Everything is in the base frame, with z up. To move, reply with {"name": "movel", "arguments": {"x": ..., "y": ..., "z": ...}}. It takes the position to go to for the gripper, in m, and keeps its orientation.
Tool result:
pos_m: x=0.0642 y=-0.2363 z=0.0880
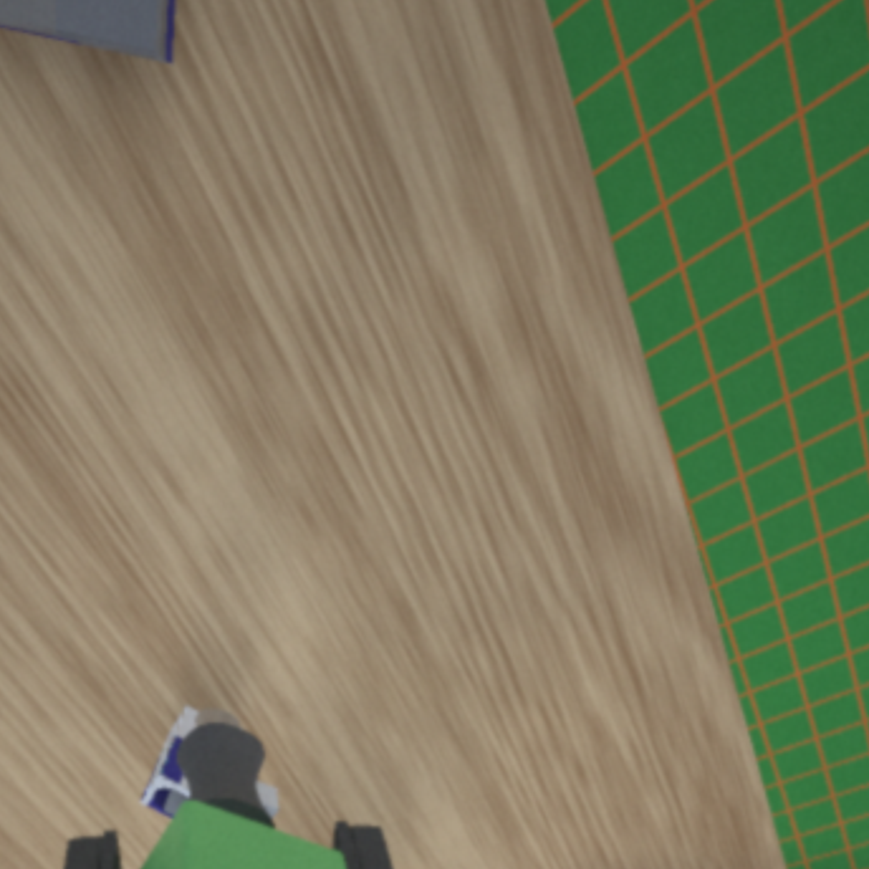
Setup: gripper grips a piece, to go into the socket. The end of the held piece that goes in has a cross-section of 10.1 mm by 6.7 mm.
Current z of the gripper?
0.0880

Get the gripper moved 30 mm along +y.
{"name": "movel", "arguments": {"x": 0.0642, "y": -0.2063, "z": 0.0880}}
